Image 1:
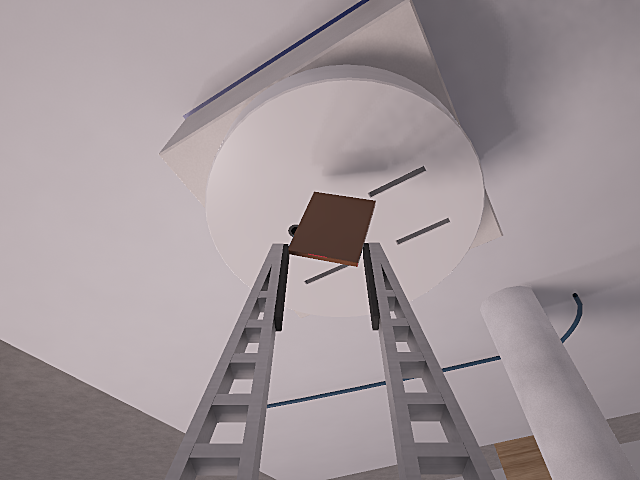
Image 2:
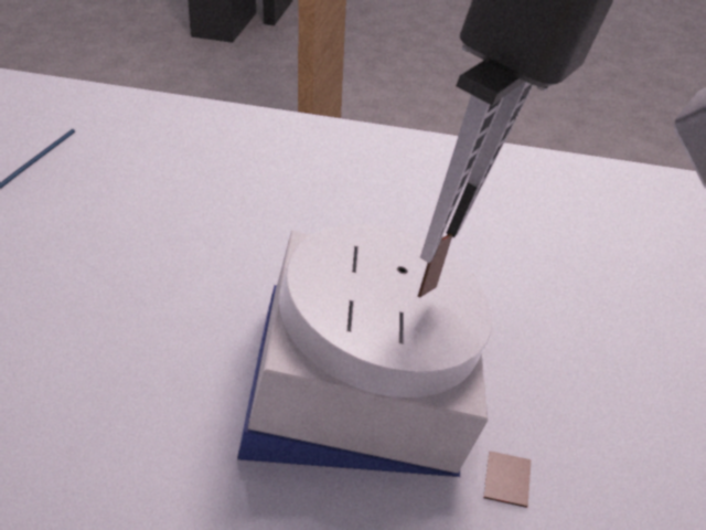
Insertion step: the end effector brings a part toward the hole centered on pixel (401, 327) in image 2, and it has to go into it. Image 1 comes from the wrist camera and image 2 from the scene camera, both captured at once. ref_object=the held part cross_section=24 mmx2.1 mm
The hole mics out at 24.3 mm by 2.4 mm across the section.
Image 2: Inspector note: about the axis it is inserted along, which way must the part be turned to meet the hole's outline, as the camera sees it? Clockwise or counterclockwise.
counterclockwise
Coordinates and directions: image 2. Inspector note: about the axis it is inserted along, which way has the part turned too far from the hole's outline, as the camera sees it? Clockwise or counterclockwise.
clockwise
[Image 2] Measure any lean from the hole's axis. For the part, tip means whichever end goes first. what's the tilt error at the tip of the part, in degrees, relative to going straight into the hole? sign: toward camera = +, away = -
+17.9°
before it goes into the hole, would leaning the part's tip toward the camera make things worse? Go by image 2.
yes
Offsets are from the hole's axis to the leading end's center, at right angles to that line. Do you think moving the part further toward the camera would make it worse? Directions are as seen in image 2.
No
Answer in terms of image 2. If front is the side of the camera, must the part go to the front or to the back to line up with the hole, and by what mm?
To the front, 21.0 mm.
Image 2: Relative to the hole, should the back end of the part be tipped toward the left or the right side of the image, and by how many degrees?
Toward the right side, 5.5 degrees
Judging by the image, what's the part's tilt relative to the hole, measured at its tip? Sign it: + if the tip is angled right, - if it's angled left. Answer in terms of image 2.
5.5°
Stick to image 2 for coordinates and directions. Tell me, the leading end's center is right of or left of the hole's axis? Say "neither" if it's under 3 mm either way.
right
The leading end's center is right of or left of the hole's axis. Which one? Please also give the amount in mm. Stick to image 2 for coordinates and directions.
right, 5.3 mm
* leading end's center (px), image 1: [344, 197]
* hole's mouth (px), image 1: [396, 182]
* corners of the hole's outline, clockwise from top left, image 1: [368, 193], [424, 166], [426, 170], [370, 197]
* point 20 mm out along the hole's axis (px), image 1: [405, 208]
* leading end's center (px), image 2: [427, 292]
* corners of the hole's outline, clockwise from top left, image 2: [399, 311], [403, 312], [403, 344], [399, 343]
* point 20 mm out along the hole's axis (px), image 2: [412, 300]
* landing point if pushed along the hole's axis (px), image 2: [420, 308]
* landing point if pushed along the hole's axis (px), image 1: [343, 182]
